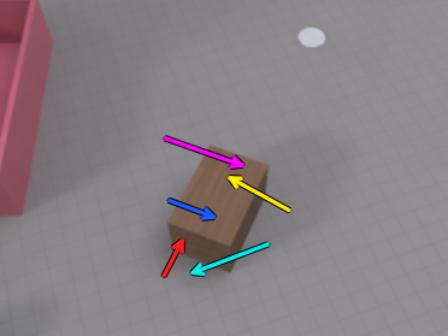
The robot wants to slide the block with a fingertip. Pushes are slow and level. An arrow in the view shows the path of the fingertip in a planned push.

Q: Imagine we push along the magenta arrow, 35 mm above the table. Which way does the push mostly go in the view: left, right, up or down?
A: right

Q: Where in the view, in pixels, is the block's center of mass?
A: [220, 208]

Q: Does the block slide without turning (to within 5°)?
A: No.
